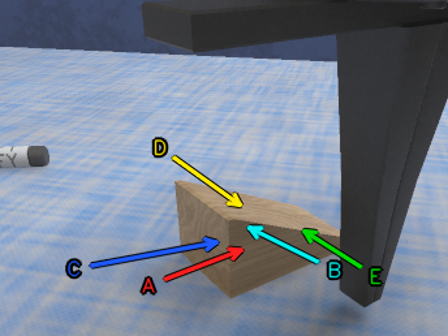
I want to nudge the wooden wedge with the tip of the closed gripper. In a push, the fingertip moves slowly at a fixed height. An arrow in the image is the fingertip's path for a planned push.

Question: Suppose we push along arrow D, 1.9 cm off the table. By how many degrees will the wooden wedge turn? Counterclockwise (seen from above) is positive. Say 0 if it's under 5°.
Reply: 0
